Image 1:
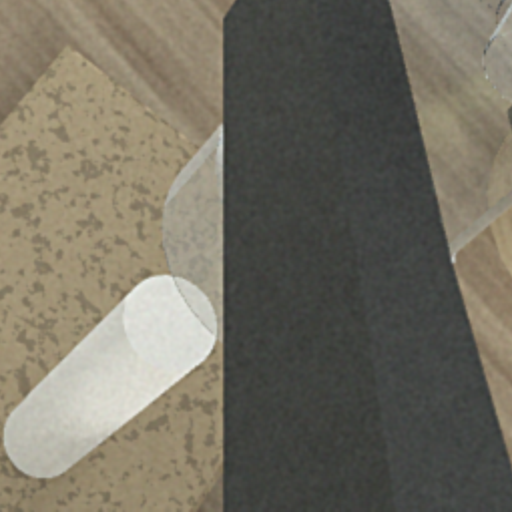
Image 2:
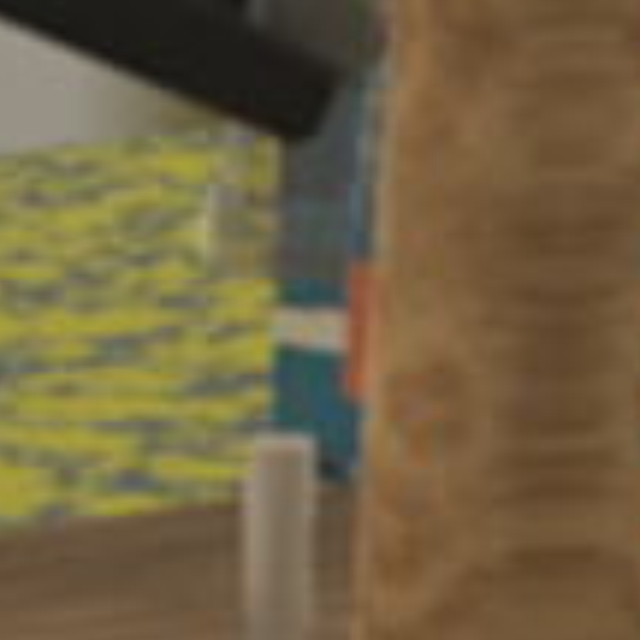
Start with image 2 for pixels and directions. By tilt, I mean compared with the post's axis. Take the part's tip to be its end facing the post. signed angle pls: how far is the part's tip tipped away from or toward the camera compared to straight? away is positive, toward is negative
+7°
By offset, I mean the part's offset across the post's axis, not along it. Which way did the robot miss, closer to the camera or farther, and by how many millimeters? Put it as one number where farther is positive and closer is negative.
-1 mm
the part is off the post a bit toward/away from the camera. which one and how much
toward, 1 mm
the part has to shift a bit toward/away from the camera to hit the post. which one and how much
away, 1 mm
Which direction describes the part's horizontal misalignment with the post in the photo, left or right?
Left
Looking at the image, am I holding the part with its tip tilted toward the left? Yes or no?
Yes
